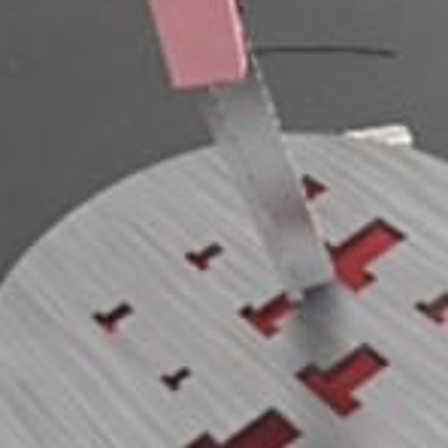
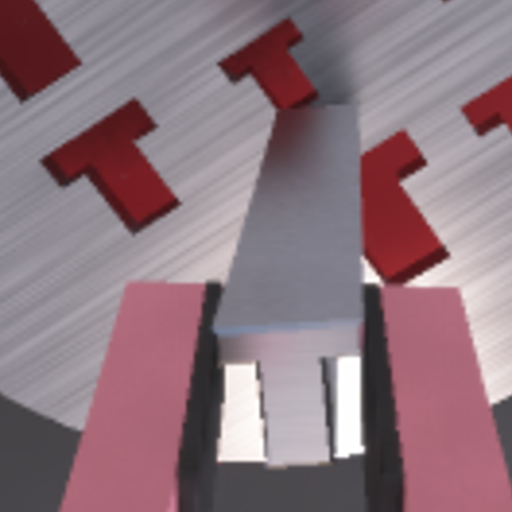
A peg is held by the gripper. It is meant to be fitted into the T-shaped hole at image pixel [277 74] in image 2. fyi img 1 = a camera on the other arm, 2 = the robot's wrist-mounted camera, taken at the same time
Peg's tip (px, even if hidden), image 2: (321, 144)

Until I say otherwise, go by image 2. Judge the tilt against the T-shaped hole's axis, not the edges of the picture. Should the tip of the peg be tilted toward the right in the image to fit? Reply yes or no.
no

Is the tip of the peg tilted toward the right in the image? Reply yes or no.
yes
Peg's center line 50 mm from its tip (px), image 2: (311, 231)
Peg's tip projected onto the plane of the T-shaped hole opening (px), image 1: (311, 284)
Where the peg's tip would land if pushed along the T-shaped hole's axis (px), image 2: (320, 139)

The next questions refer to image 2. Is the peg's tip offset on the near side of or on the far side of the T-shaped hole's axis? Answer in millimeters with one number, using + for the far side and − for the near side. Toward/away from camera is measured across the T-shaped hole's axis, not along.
13.9

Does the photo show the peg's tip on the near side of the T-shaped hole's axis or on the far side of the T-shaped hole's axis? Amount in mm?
Far side, 13.9 mm
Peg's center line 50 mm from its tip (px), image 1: (260, 158)
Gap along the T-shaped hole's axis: 2.7 mm

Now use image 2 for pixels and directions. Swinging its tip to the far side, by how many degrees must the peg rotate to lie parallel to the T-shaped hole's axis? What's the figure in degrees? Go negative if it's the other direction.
-7
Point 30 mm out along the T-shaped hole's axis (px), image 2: (275, 129)
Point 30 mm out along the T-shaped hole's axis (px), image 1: (251, 240)
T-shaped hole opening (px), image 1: (272, 310)
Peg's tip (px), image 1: (310, 278)

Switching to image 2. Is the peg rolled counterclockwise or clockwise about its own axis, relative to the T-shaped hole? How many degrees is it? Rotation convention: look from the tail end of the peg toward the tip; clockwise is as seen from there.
Clockwise, 29 degrees

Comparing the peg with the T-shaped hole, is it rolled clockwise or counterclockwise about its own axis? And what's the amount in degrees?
Clockwise, 29 degrees

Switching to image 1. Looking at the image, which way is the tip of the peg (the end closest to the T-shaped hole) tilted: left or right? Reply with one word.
right

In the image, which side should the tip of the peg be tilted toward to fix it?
Left
